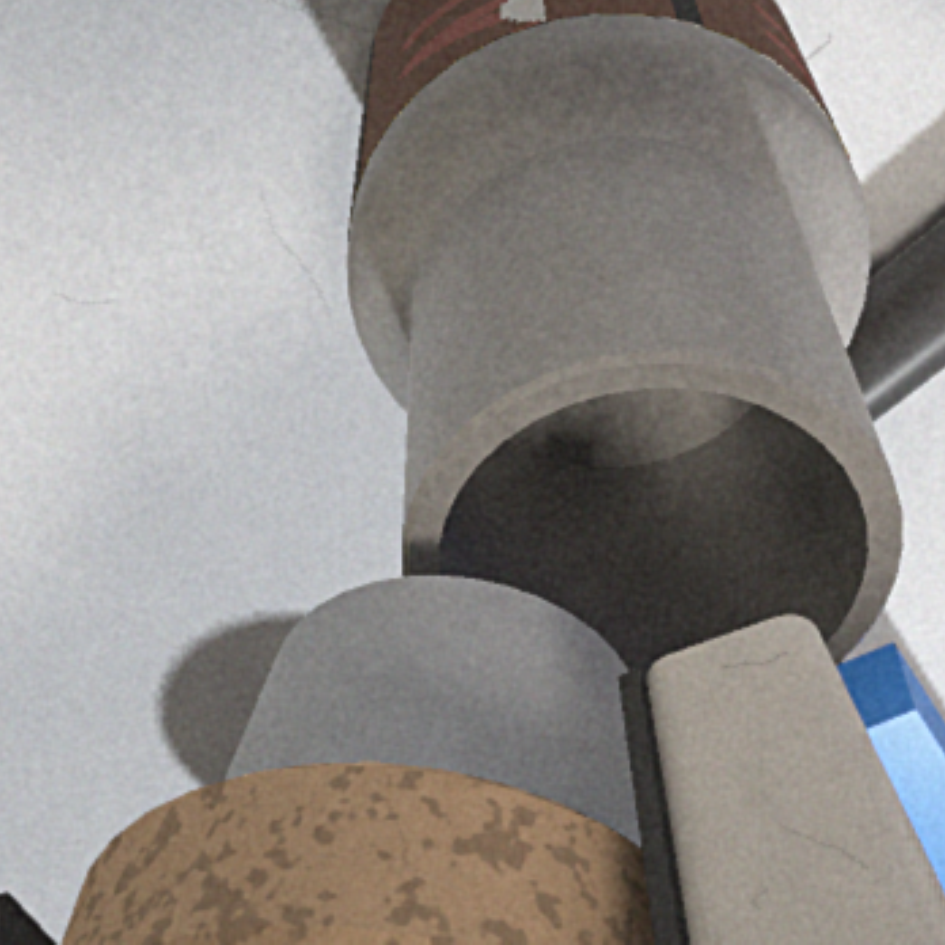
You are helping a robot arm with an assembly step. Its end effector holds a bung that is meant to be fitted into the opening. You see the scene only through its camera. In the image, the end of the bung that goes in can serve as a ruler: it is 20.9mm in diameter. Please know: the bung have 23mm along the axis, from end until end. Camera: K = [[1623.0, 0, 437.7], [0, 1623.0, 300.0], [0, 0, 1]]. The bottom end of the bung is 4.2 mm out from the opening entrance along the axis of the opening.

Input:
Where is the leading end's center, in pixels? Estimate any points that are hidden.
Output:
(455, 711)
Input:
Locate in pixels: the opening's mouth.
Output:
(651, 564)
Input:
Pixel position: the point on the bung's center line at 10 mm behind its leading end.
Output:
(427, 883)
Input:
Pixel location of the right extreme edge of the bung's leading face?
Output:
(643, 718)
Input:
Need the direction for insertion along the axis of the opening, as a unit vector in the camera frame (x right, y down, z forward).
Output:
[0.01, -0.52, 0.85]
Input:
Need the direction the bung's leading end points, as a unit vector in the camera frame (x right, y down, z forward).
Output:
[0.13, -0.57, 0.81]
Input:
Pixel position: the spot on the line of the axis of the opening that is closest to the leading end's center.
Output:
(660, 622)
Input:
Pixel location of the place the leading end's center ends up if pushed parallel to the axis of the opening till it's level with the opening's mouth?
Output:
(455, 652)
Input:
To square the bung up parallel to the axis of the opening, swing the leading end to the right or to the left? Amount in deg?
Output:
7° left
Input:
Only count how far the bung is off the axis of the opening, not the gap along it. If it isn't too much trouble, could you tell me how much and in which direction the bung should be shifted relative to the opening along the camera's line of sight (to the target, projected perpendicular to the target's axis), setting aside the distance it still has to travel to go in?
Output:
5.1 mm toward the camera
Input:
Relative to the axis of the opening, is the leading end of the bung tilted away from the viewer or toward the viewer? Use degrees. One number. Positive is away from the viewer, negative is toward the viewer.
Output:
-3
